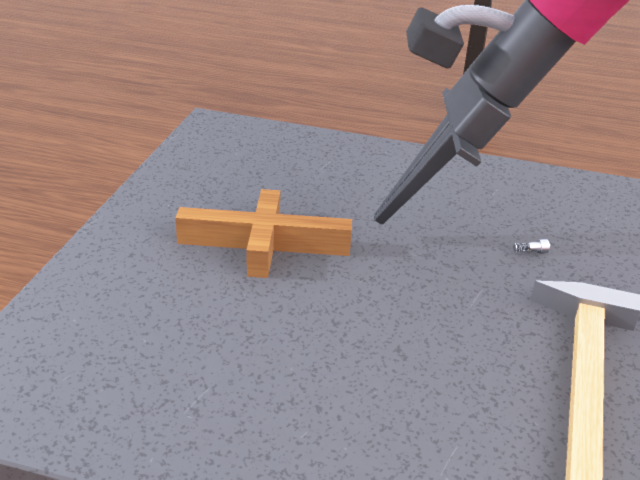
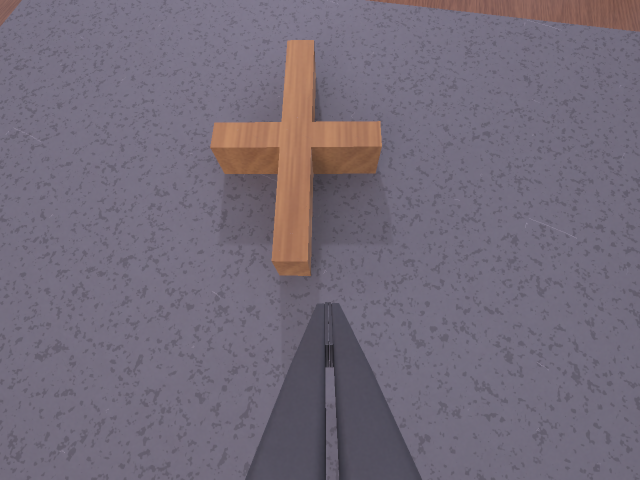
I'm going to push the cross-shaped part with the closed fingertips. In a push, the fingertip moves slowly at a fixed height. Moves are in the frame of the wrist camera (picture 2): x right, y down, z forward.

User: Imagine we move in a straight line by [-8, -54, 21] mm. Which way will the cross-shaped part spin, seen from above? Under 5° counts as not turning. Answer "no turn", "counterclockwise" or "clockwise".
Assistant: no turn

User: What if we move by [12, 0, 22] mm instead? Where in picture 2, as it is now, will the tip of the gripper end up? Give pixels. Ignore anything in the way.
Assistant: [349, 302]

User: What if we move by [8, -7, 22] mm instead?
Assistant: [341, 290]
